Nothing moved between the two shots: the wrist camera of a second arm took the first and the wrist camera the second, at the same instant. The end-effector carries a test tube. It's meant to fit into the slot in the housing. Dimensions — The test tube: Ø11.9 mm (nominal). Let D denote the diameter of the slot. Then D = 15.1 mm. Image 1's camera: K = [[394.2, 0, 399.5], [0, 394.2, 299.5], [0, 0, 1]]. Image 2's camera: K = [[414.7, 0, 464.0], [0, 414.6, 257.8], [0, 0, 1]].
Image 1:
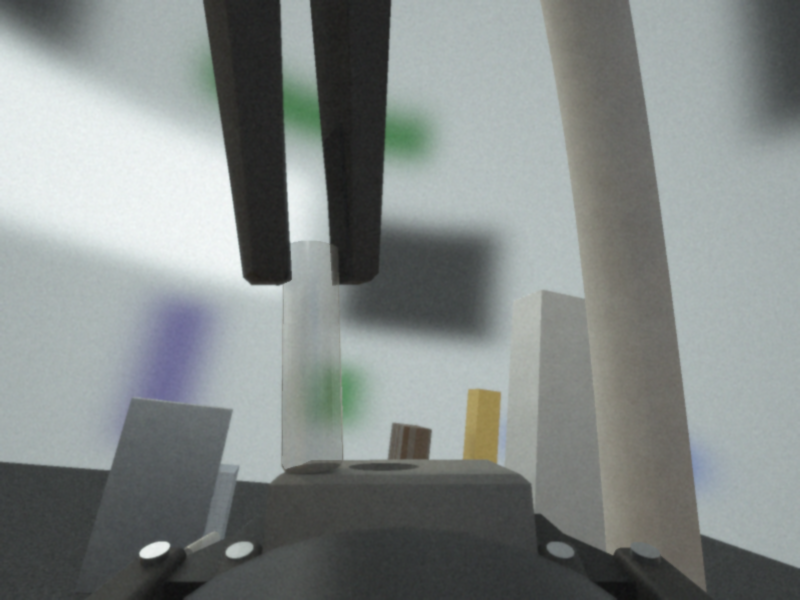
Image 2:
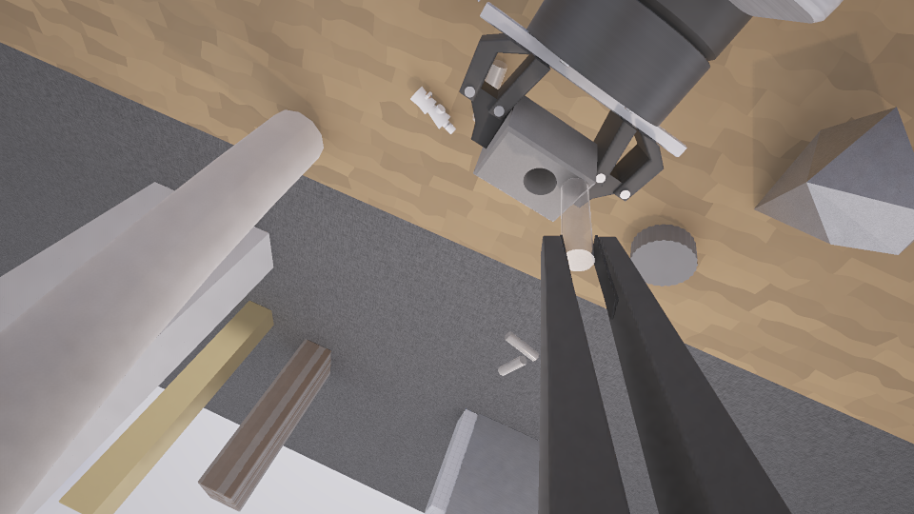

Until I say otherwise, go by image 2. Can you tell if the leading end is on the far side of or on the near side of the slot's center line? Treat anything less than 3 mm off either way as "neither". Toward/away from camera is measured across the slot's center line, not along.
neither

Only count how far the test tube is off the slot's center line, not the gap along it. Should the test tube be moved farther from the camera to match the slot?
No

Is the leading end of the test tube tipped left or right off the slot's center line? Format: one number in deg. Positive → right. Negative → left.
-5

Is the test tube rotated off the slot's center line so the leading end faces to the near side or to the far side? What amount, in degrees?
1 degree to the far side
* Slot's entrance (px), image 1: (384, 466)
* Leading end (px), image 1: (312, 467)
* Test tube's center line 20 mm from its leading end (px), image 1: (311, 364)
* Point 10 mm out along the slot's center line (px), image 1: (384, 417)
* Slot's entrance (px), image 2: (539, 181)
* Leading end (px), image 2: (574, 187)
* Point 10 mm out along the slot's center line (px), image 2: (537, 195)
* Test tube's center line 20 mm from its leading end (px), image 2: (575, 217)
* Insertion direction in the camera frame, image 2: [0.23, -0.73, 0.65]
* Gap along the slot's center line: 0.6 mm
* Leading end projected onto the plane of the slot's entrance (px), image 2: (574, 187)
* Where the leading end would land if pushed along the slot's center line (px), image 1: (312, 470)

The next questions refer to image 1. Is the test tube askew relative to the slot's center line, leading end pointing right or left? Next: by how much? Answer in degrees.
4 degrees right

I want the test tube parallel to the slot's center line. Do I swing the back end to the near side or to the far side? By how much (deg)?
3 degrees to the far side

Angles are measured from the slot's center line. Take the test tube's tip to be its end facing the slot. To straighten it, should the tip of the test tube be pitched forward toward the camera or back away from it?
The tip should be pitched forward toward the camera.
